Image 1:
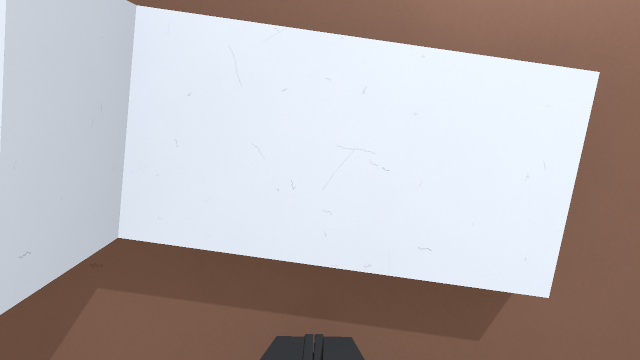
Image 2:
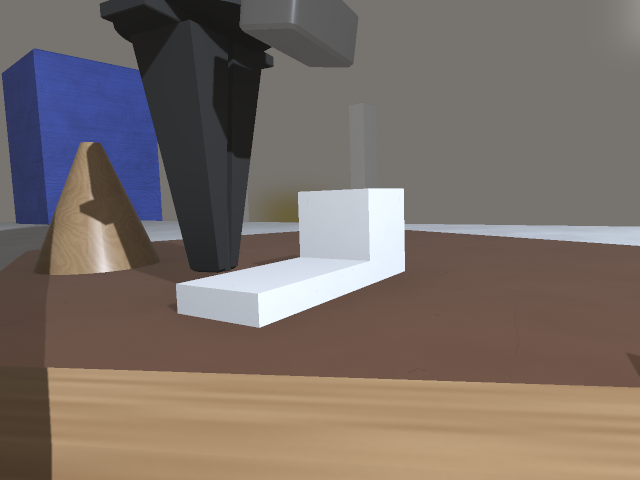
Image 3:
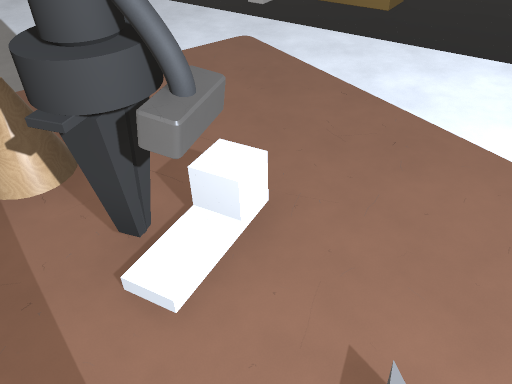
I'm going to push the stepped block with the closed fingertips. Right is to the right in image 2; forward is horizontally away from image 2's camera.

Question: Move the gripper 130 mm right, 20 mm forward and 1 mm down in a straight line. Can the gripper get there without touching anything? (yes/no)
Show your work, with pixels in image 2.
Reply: Path of the gripper's tip: (214, 270) to (462, 257)
Height above the table: 9 mm to 9 mm
After 19 mm, a finger hits the stepped block at (259, 266).
Answer: no
